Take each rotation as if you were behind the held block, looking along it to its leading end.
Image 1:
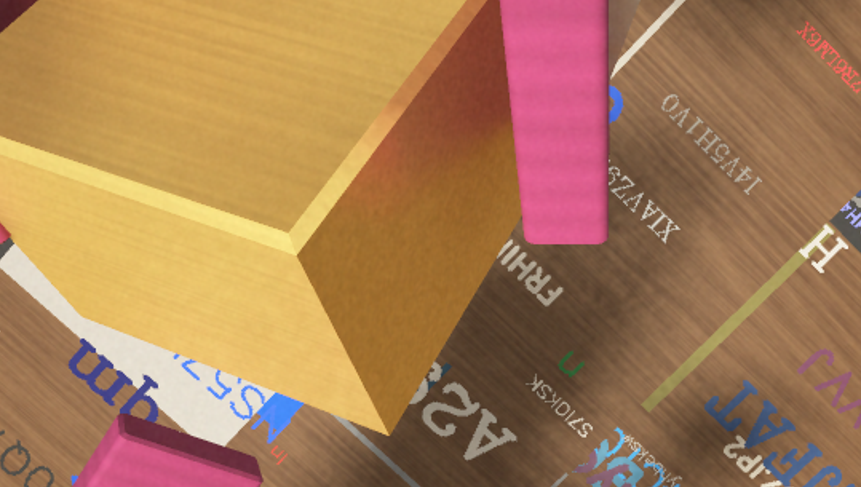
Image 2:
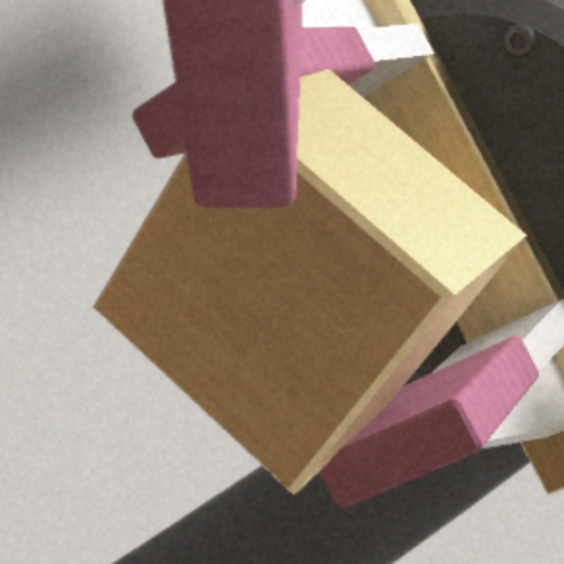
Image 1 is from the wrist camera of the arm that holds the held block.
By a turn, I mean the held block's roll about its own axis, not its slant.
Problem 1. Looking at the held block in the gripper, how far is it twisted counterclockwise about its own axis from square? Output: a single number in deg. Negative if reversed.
-22.7
